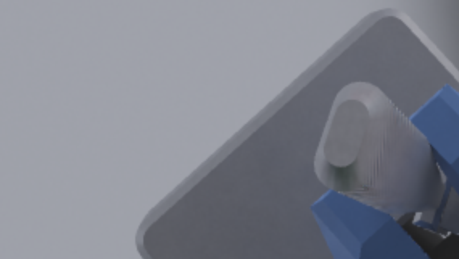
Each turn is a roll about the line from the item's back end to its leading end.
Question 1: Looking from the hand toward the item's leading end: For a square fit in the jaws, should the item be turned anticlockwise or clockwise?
anticlockwise

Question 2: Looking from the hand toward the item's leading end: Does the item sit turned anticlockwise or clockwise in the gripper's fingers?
clockwise

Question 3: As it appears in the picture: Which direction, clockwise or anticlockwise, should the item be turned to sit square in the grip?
clockwise
